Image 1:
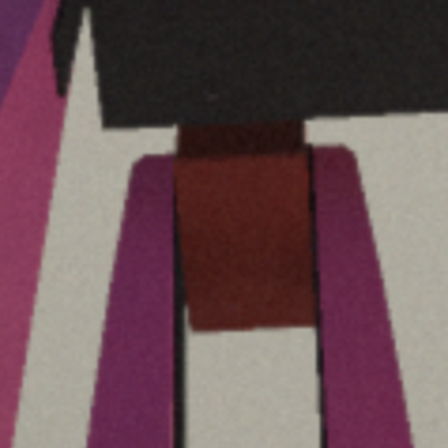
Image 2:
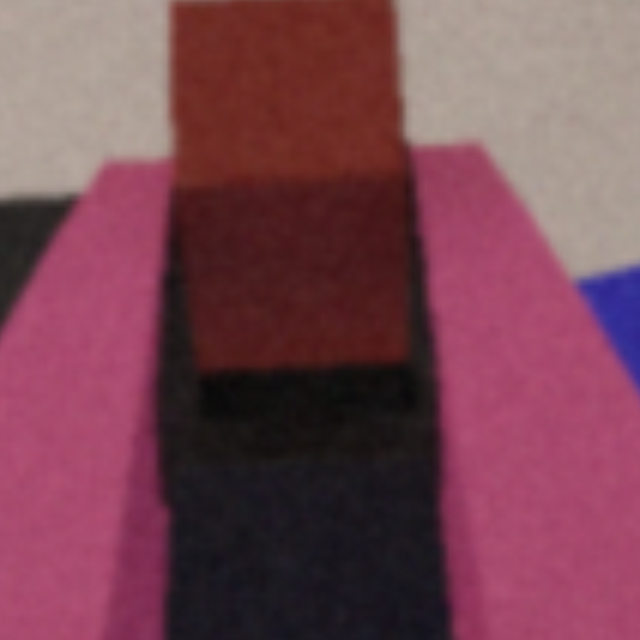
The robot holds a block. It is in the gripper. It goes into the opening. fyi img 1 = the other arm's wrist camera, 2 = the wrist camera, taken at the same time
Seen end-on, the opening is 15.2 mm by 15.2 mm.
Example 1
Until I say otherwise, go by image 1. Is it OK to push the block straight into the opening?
Yes. It's lined up and straight, so push it straight in.

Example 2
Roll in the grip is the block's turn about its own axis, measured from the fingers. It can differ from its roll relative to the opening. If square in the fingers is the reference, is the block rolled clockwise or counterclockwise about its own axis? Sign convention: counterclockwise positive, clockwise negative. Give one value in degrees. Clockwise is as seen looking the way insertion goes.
0

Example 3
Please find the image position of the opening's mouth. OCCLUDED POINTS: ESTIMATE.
(236, 72)

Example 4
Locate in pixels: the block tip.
(240, 122)

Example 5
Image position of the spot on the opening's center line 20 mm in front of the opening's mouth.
(248, 222)

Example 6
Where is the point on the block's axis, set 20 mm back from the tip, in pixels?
(251, 268)

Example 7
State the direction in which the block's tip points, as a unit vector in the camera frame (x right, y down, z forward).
[-0.04, -0.90, -0.43]

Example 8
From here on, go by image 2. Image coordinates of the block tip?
(299, 278)

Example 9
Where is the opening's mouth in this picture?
(302, 324)

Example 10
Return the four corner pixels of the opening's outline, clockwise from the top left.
(196, 240), (402, 230), (414, 412), (199, 422)

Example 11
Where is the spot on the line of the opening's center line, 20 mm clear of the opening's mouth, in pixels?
(291, 171)

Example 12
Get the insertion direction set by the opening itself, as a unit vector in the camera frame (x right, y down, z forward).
[0.05, 0.51, 0.86]

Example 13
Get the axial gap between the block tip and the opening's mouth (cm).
0.65 cm

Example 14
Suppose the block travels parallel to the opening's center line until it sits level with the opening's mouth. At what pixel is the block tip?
(302, 324)

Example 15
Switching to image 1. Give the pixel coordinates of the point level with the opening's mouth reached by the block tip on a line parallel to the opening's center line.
(236, 72)
